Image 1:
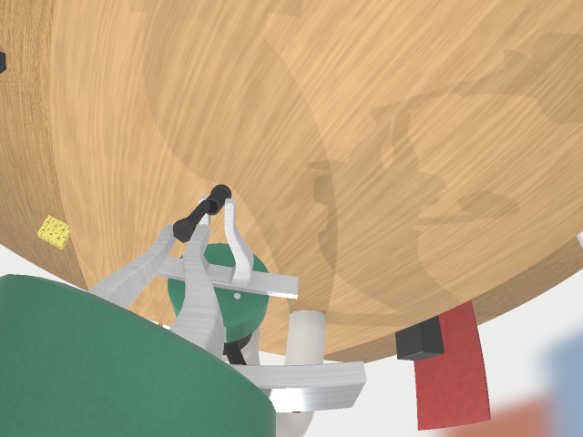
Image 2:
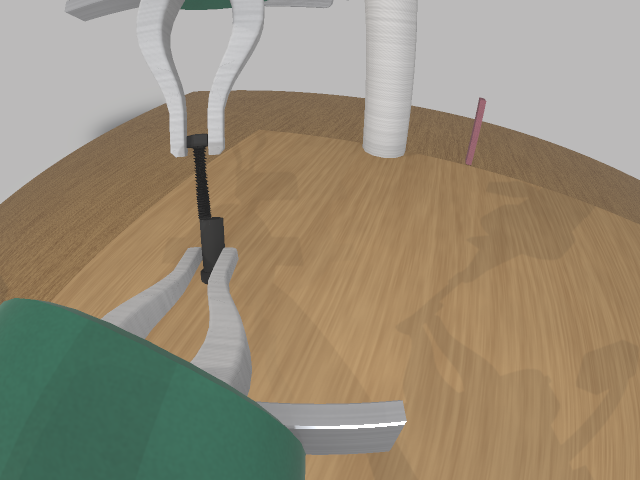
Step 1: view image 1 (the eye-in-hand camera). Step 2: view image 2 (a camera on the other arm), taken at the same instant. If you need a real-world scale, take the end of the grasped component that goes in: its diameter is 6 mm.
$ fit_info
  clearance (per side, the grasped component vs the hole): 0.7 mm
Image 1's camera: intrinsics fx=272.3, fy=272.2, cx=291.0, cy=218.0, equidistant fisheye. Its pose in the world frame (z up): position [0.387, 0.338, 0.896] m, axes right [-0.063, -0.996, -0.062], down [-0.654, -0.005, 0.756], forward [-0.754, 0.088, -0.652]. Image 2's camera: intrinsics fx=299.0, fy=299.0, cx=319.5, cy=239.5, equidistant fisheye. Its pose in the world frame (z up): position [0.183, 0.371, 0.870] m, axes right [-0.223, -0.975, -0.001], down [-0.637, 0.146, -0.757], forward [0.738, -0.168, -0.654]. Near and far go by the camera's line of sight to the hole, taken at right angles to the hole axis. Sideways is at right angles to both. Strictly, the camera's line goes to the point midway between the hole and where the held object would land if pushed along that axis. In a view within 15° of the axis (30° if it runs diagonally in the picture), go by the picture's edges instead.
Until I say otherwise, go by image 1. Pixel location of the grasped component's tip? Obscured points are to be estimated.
[205, 204]
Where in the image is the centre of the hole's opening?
[211, 206]
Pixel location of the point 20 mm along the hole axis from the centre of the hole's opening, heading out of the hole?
[201, 219]
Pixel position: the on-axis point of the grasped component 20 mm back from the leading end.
[193, 219]
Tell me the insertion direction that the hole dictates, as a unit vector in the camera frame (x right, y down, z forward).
[-0.03, -0.34, 0.94]
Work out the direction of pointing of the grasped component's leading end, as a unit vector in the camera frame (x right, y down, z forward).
[0.02, -0.40, 0.92]
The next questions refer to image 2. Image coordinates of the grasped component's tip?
[205, 217]
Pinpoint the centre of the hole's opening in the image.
[211, 218]
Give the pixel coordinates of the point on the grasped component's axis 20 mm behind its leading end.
[200, 170]
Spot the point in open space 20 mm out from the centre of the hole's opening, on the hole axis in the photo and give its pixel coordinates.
[209, 170]
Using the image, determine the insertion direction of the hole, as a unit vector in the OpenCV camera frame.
[0.00, 0.98, 0.20]
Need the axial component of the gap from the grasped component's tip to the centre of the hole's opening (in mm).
0.4
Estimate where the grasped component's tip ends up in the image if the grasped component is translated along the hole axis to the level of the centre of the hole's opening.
[205, 218]
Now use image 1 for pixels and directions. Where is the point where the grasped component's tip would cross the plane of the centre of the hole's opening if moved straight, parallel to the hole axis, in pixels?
[205, 204]
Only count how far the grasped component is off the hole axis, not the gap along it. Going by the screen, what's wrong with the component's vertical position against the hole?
It's high
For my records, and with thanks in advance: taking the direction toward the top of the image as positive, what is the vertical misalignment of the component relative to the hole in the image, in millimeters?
+1.3 mm
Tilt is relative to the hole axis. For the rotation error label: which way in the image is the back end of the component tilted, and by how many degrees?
Left, 3°
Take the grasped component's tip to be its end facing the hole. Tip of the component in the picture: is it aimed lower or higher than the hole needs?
higher
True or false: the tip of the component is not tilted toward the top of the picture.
False
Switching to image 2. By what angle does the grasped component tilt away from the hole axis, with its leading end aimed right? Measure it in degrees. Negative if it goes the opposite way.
3
